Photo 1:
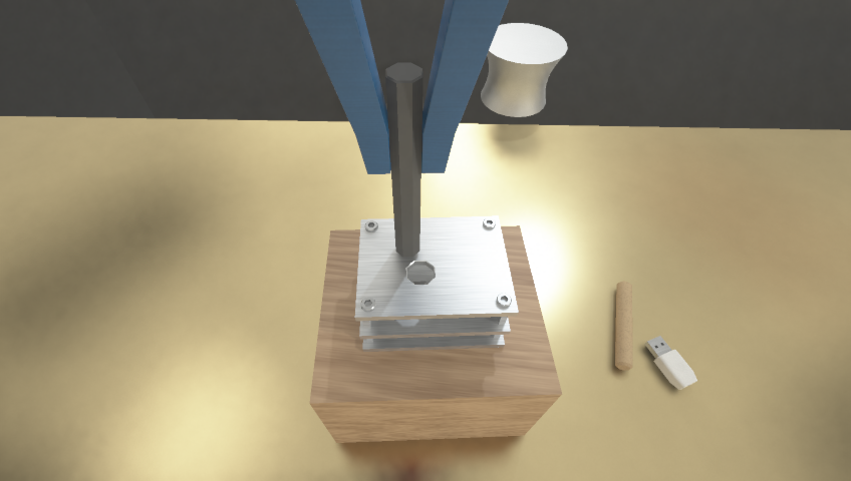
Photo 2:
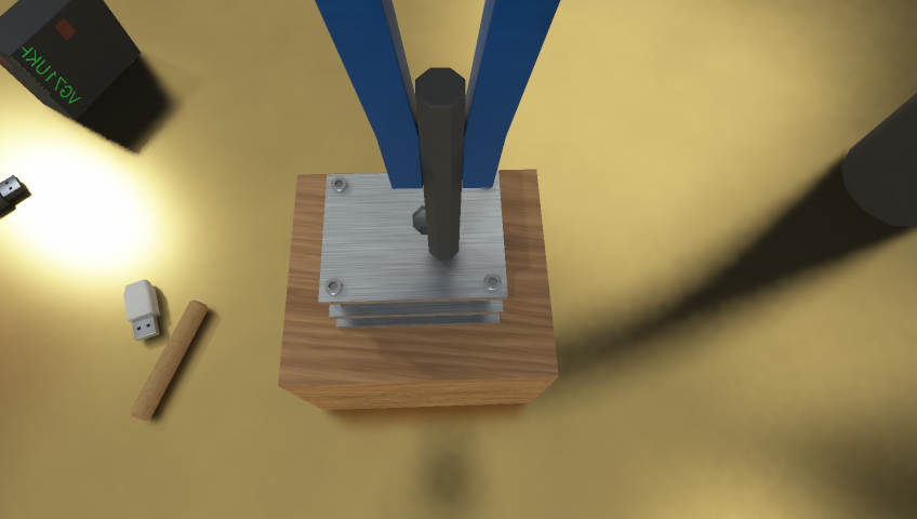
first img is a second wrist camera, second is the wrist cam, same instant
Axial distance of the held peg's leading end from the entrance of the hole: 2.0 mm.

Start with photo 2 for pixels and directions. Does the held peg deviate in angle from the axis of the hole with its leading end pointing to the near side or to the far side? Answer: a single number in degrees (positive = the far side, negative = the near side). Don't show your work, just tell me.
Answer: +0.4
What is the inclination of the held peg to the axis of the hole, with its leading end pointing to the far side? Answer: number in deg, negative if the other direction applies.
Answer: +0.4
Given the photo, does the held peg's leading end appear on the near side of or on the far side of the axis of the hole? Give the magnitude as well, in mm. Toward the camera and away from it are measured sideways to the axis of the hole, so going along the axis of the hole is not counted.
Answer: 12.7 mm to the near side
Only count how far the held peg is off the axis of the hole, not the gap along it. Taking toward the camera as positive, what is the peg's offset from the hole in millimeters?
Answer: 12.7 mm
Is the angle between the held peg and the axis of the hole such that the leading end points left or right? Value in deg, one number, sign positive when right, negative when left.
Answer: 0.0
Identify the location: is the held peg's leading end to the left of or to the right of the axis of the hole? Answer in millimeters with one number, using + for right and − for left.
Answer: +5.2
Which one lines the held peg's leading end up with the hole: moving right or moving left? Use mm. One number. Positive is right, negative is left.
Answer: -5.2
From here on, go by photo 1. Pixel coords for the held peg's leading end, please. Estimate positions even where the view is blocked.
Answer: (407, 247)
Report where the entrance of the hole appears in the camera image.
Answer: (420, 272)
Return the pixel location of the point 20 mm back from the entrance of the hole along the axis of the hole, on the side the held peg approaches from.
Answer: (421, 246)
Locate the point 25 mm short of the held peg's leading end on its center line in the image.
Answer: (407, 212)
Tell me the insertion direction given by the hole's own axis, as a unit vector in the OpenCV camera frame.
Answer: [-0.01, 0.62, 0.78]
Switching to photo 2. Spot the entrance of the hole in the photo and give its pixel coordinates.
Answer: (428, 219)
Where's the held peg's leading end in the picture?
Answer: (443, 246)
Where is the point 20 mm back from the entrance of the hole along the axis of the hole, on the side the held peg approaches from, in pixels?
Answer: (426, 194)
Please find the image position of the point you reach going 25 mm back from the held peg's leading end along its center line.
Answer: (443, 216)
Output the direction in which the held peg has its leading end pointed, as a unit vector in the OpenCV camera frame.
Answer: [-0.01, 0.37, 0.93]
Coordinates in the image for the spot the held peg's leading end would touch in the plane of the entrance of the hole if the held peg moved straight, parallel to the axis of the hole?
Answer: (443, 248)
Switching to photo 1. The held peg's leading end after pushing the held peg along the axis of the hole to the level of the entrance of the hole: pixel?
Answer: (407, 250)
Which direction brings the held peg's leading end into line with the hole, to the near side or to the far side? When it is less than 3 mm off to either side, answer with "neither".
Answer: near side
